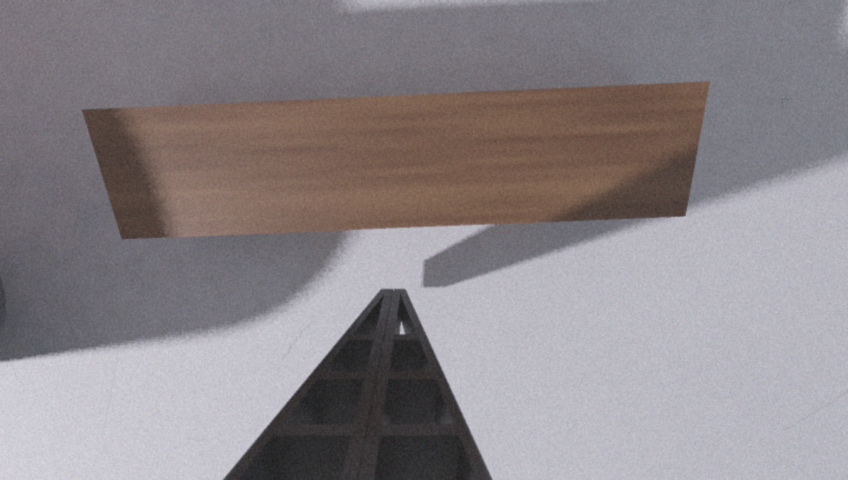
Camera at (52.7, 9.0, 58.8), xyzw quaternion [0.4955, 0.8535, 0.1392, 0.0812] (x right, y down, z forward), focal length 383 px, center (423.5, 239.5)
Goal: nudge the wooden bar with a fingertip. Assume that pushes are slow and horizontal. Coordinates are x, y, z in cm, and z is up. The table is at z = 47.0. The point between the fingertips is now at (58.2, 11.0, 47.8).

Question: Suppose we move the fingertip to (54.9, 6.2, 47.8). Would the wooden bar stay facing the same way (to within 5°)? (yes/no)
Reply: no

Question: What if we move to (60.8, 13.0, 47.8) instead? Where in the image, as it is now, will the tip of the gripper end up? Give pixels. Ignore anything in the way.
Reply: (409, 384)
